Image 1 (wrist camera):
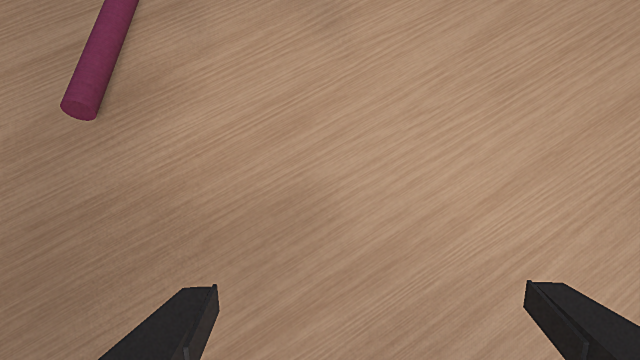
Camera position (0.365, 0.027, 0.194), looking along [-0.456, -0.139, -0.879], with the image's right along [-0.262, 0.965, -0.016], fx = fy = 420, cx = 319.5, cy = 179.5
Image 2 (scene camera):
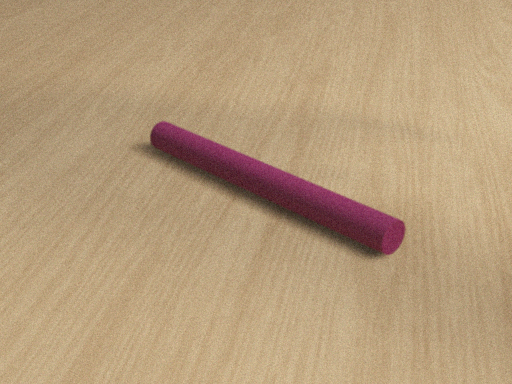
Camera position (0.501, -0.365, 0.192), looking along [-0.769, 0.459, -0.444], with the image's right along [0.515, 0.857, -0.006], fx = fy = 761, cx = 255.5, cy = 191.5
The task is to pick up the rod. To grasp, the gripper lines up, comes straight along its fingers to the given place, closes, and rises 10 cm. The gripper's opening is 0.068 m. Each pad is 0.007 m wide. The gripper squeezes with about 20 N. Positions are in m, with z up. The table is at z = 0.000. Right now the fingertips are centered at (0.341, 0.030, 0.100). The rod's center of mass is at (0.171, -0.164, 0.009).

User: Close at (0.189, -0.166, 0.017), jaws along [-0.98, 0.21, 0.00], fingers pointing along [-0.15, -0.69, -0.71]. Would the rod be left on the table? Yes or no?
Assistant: Yes
